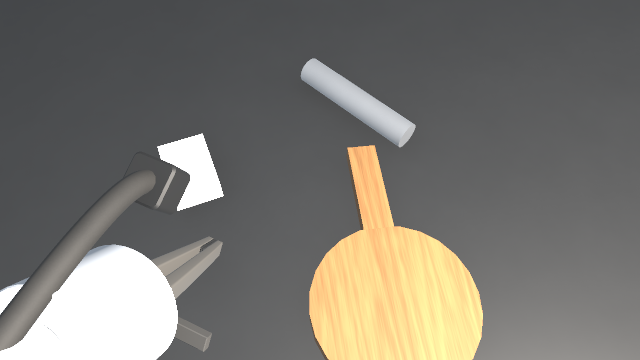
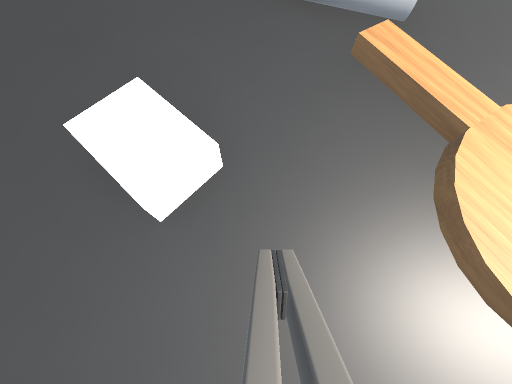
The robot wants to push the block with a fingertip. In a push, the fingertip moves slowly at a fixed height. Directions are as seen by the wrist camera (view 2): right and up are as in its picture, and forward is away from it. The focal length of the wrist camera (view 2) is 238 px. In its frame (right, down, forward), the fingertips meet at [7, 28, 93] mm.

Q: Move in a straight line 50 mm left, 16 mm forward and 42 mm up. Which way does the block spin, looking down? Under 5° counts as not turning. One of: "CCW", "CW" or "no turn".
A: no turn

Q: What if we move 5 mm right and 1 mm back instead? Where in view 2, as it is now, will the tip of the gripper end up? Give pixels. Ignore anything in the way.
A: [288, 263]
